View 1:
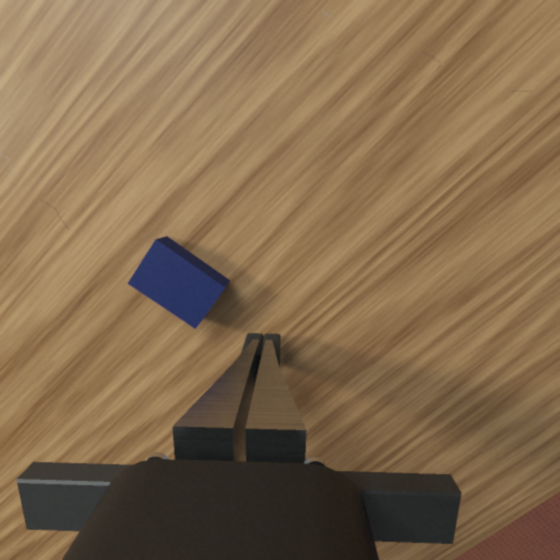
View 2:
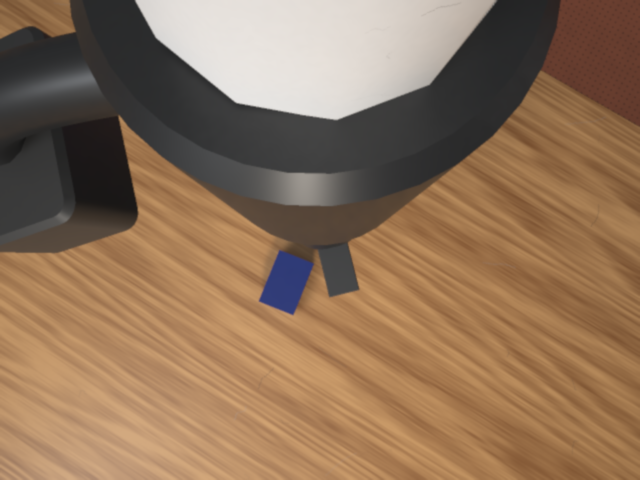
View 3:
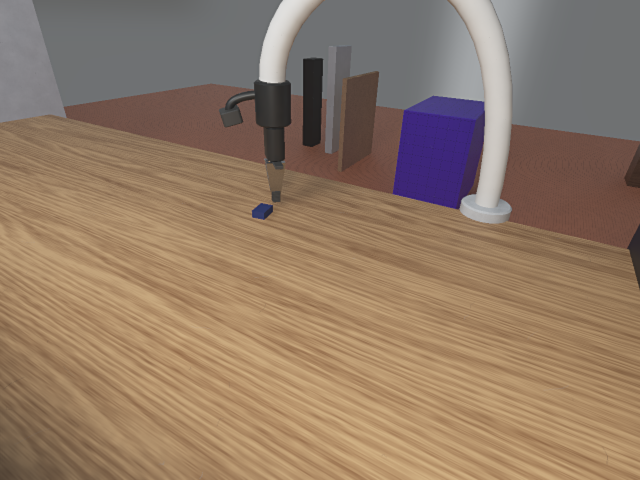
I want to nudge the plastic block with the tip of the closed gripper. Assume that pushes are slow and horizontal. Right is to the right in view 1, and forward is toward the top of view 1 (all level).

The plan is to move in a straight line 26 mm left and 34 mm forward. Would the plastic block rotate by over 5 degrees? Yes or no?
Yes

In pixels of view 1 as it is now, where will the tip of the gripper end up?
(205, 277)

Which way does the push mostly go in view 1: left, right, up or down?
up

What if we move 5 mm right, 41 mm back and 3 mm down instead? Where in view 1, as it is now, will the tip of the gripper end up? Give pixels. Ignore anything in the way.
(273, 419)
